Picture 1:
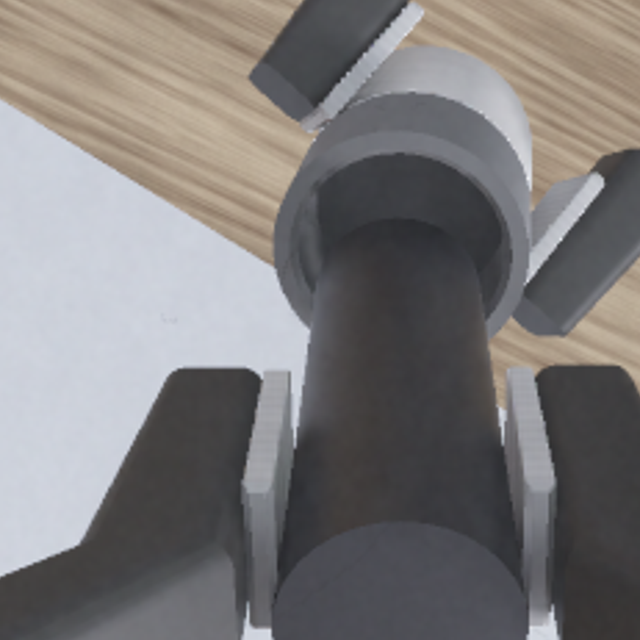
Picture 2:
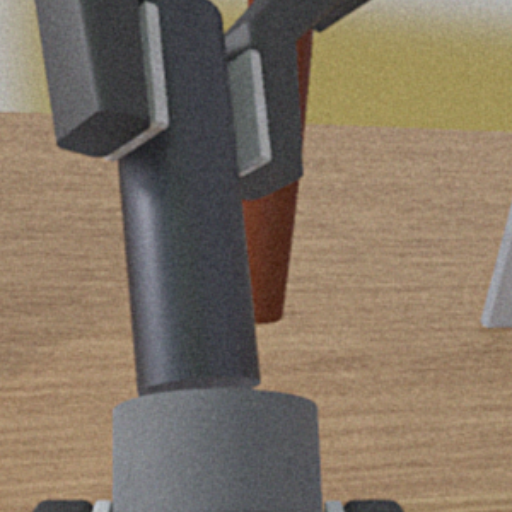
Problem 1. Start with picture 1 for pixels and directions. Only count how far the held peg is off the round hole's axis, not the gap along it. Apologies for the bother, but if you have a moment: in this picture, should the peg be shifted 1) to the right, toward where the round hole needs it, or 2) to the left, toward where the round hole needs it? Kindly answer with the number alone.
2
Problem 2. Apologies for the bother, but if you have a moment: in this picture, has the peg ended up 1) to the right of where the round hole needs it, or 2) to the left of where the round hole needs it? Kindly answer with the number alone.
1
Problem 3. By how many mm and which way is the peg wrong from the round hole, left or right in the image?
1 mm right
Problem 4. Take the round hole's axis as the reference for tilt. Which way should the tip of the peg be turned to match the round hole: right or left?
Right
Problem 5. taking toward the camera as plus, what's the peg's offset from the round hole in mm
-2 mm
